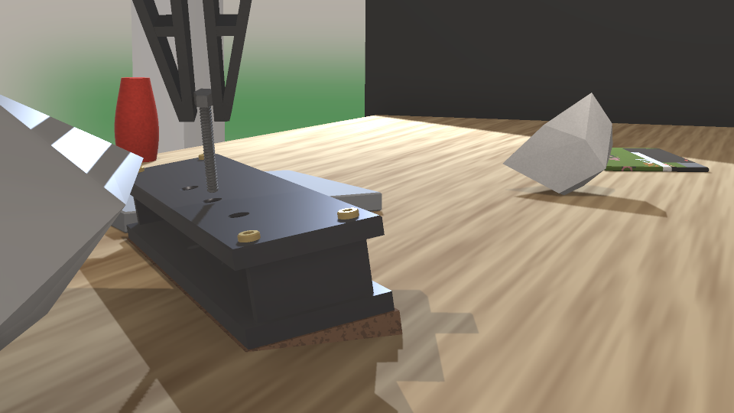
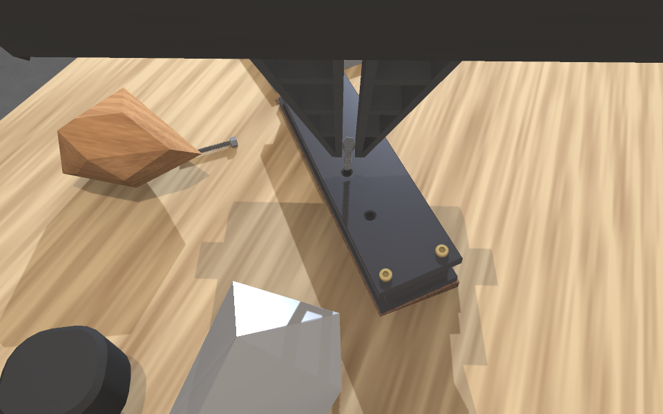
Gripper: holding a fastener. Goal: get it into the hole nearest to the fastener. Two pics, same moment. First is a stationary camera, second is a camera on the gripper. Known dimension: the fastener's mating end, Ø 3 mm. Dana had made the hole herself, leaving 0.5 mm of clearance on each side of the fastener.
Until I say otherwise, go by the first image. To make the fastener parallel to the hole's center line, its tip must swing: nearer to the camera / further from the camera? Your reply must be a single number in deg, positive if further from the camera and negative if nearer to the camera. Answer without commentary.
-19
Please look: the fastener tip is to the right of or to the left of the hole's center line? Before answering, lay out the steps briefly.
Tip at (212, 190), hole at (211, 200)
Gap along the axis ≈ 2.4 mm
Pushed straight in, it lands at (214, 199)
Its miss has a component of 2.5 px to the right
Scale that way ≈ 3.95 px/mm
Offset = 2.5 / 3.95 = 0.6 mm
Answer: Right
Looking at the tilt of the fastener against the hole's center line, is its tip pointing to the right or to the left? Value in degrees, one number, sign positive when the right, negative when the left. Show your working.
Tip at (212, 190)
20 mm back along its center line: (206, 119)
If it were straight, that would be at (199, 112)
The difference has a component of 5.2 px to the right
At about 4.07 px/mm, that's 5.2 / 4.07 = 1.3 mm
Its tail end leans asin(1.3 / 20) = 4° that way, so its tip points to the left
Answer: -4
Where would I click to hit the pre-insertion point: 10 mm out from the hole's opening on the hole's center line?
(205, 162)
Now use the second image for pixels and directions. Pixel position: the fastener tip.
(347, 167)
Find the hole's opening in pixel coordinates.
(346, 172)
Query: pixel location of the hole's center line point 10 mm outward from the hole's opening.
(344, 157)
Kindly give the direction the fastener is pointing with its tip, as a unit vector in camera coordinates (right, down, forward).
[0.01, 0.23, 0.97]
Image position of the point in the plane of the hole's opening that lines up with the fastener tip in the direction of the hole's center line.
(348, 170)
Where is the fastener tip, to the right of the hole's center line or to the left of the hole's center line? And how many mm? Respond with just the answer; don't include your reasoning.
Right, 0.6 mm
